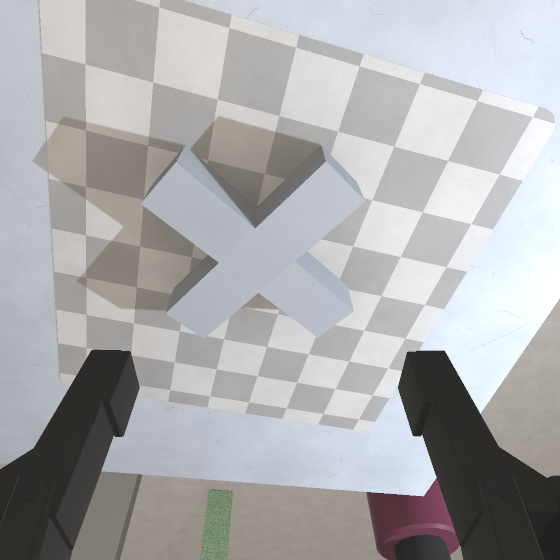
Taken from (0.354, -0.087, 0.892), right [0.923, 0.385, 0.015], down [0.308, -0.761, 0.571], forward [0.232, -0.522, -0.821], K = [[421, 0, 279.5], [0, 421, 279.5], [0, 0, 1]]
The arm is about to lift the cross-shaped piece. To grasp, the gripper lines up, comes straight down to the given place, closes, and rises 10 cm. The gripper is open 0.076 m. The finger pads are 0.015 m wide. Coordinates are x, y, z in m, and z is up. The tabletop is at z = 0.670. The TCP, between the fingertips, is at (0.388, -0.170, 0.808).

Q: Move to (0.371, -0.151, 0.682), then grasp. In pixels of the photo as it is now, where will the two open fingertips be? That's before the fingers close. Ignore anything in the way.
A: (177, 145) and (330, 147)

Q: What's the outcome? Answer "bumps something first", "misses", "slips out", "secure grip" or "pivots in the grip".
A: bumps something first

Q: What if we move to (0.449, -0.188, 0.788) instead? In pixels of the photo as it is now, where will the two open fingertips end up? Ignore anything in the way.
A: (302, 402) and (500, 402)

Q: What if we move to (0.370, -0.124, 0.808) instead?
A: (99, 208) and (447, 212)

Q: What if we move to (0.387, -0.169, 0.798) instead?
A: (142, 342) and (392, 343)

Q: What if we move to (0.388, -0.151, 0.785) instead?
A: (168, 273) and (415, 274)

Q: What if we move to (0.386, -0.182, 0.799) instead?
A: (130, 371) and (370, 372)

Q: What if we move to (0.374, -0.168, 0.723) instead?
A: (157, 213) and (330, 215)

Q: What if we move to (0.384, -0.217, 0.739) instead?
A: (147, 322) and (307, 322)
